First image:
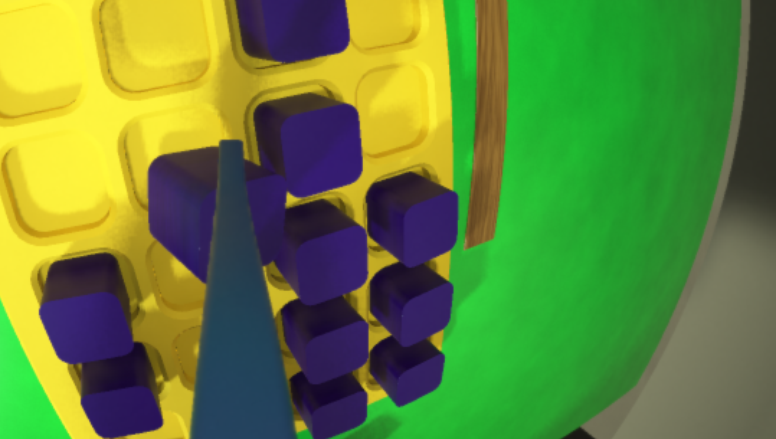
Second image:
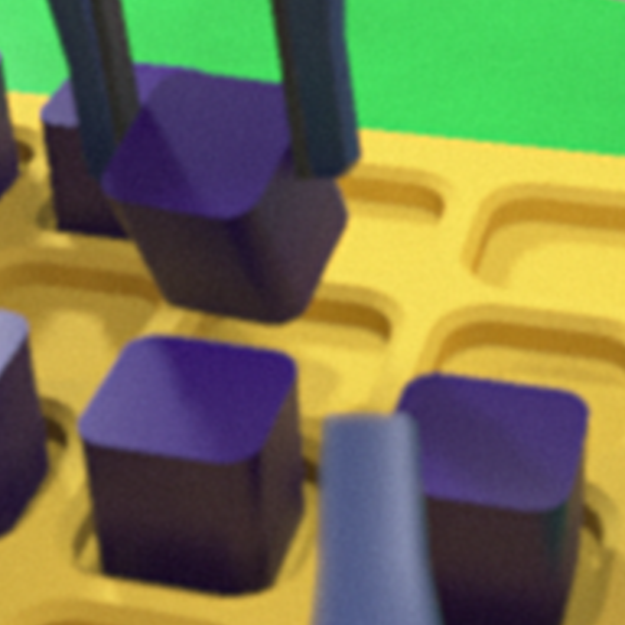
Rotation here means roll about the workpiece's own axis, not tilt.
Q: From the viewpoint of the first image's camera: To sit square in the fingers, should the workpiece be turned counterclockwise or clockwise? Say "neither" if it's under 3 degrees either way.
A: counterclockwise
